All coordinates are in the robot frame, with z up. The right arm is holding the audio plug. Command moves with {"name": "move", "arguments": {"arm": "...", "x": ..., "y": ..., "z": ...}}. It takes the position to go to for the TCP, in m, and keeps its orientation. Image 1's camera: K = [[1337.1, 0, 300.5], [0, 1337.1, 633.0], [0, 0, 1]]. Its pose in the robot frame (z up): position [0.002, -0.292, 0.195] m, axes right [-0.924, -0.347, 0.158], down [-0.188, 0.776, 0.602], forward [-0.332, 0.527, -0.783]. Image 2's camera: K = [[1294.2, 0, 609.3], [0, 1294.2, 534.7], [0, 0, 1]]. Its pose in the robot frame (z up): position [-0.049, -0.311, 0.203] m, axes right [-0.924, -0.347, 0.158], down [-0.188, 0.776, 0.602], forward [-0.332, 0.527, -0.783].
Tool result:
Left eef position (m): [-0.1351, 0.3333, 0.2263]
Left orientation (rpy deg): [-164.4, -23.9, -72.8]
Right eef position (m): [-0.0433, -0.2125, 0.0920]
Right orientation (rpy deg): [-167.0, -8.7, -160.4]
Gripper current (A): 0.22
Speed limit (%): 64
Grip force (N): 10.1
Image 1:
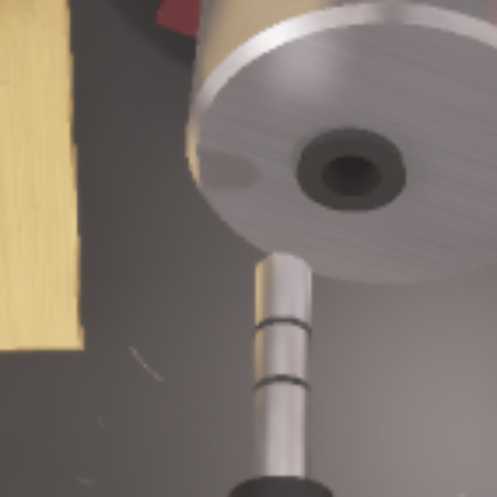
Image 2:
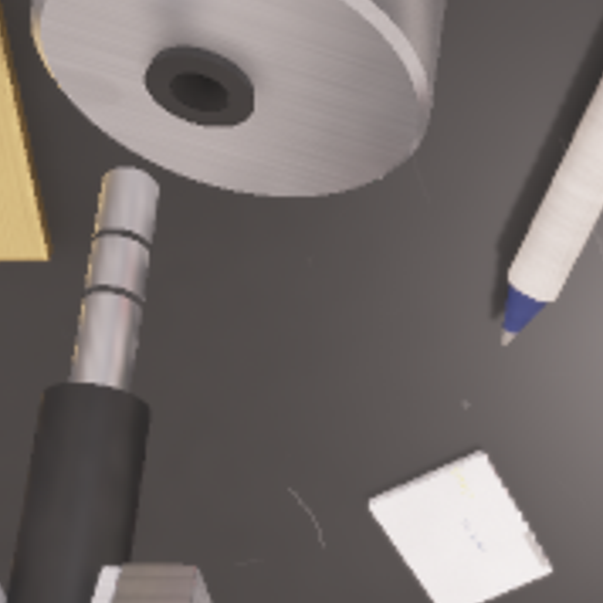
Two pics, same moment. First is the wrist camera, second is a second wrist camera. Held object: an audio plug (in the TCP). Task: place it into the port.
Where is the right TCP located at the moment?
[-0.0433, -0.2125, 0.0920]

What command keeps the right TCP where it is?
{"name": "move", "arguments": {"arm": "right", "x": -0.0433, "y": -0.2125, "z": 0.0920}}

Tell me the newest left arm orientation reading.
[-164.4, -23.9, -72.8]

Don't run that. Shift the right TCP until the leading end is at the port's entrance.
{"name": "move", "arguments": {"arm": "right", "x": -0.0488, "y": -0.2230, "z": 0.0864}}
